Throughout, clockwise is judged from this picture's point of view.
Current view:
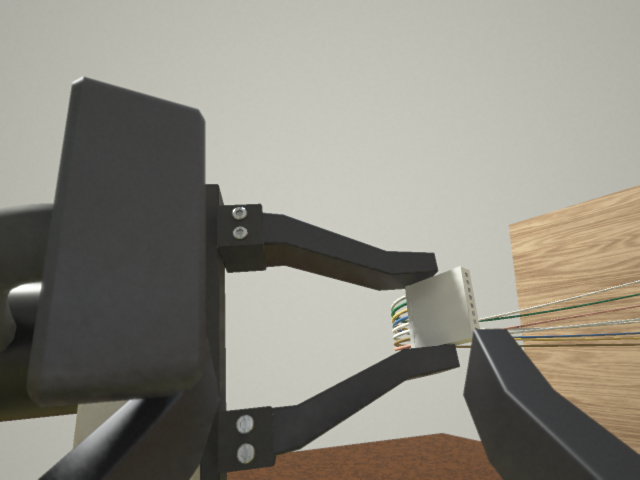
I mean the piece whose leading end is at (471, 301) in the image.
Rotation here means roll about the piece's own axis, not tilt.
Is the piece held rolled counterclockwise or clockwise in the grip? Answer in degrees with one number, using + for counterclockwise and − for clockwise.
-7
